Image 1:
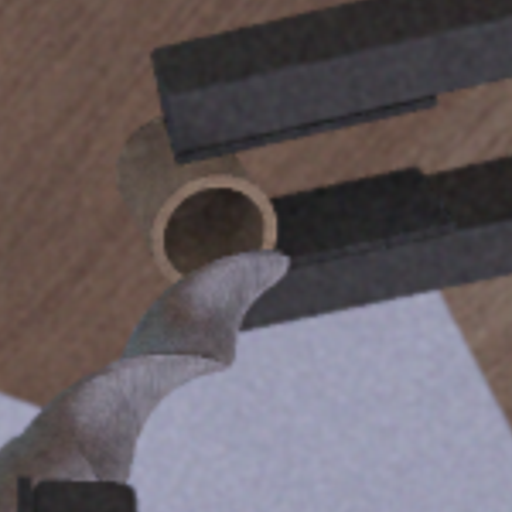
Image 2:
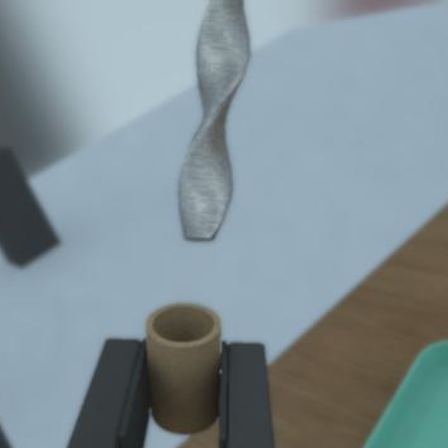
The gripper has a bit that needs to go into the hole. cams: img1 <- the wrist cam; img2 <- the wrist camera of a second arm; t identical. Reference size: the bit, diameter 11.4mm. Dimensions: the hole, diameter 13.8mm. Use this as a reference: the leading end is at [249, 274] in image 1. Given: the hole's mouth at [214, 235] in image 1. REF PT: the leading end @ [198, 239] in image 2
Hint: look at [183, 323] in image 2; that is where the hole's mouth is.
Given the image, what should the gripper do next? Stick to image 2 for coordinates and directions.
Swing the bit's tail end 8° to the left and 35° nearer to the camera, pivoting on its leading end. Move the bit 3.5 mm to the left. Then slide it straight in.
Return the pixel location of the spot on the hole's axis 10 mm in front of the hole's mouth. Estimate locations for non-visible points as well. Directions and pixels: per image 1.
[232, 264]
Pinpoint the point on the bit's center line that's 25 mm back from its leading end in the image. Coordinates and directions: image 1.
[166, 361]
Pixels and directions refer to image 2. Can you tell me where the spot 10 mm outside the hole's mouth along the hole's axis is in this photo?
[182, 285]
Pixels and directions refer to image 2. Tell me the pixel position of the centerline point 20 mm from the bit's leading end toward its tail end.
[211, 142]
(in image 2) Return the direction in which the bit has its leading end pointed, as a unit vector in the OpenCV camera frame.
[-0.13, 0.99, -0.02]
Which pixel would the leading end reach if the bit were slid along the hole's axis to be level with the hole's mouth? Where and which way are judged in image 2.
[199, 323]
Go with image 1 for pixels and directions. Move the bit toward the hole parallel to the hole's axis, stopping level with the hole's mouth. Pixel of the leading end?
[208, 211]
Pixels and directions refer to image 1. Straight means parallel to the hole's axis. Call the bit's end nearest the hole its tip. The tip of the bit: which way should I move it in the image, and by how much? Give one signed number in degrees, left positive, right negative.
35°
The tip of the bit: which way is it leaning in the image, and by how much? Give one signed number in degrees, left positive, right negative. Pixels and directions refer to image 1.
-35°
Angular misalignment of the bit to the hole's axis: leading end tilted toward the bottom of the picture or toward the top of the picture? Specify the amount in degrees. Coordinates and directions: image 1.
2° up
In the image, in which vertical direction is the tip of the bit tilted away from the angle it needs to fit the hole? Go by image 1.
Up
